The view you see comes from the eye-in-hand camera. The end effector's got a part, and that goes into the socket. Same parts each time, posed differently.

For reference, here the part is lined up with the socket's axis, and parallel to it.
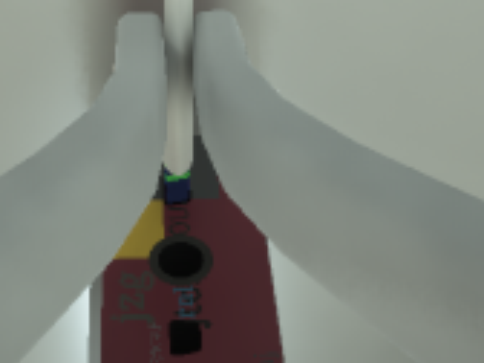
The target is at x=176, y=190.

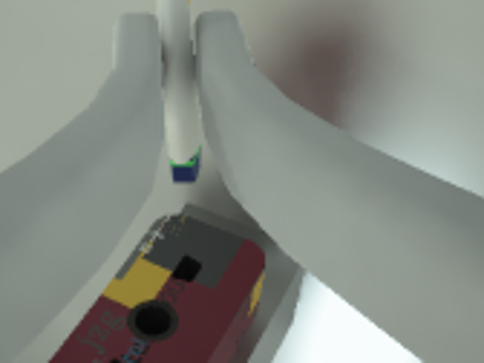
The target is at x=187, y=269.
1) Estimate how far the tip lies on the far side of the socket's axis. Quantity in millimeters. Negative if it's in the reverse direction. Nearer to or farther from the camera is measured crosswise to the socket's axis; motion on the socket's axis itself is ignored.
-2.9
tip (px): x=187, y=171
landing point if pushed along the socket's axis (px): x=184, y=282

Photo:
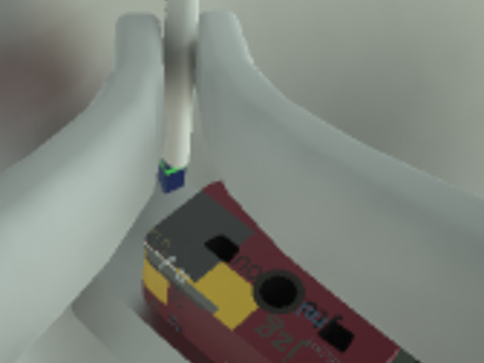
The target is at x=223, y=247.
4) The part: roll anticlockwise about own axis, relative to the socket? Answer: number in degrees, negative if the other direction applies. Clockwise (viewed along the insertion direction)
-26
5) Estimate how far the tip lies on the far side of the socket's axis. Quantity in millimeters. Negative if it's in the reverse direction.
-1.8
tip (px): x=169, y=179
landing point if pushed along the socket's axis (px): x=164, y=250

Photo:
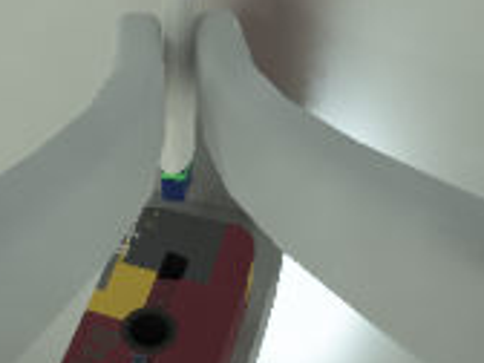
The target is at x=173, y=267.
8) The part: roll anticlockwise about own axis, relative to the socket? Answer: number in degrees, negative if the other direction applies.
0
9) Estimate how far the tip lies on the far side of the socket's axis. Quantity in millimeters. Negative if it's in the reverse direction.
1.6
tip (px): x=176, y=190
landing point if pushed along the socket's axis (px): x=178, y=258

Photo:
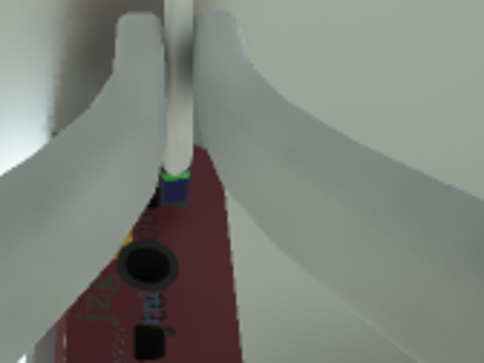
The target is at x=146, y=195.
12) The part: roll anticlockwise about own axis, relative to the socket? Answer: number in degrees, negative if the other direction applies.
-9
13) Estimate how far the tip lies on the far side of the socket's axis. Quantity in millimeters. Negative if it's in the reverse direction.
1.2
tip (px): x=176, y=190
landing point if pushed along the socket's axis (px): x=174, y=196

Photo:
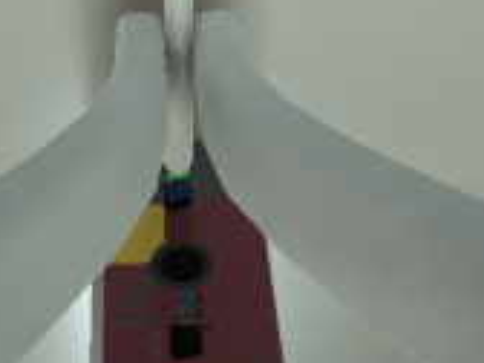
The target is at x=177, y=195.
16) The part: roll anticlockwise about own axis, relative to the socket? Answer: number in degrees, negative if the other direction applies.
0
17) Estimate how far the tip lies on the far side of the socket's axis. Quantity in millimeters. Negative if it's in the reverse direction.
0.2
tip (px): x=176, y=188
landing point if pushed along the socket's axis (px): x=176, y=194

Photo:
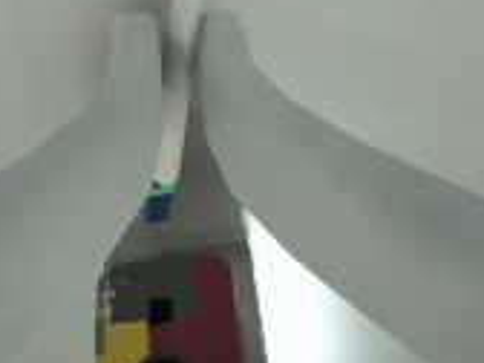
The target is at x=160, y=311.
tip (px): x=154, y=211
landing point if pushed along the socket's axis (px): x=182, y=306

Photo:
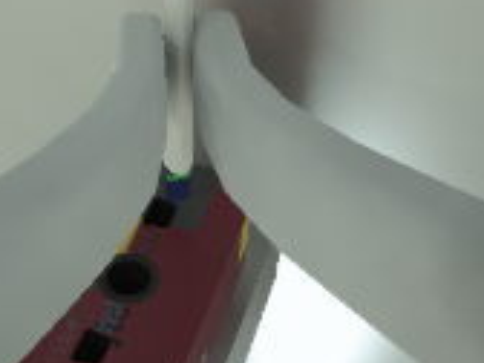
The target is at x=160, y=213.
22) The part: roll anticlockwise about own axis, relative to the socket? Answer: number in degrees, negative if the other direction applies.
26
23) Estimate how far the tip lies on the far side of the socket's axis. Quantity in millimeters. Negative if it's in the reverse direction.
1.6
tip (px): x=177, y=189
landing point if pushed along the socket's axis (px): x=177, y=204
